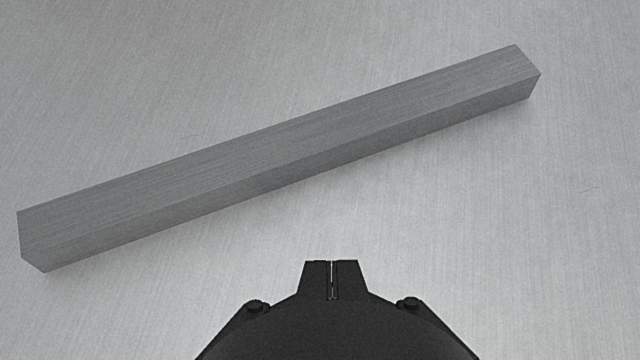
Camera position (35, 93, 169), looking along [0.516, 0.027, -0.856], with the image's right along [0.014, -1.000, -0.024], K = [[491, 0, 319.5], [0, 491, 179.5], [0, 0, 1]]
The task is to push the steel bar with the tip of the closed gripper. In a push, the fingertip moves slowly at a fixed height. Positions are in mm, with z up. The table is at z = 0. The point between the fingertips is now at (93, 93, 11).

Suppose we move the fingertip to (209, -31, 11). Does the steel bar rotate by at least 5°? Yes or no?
No
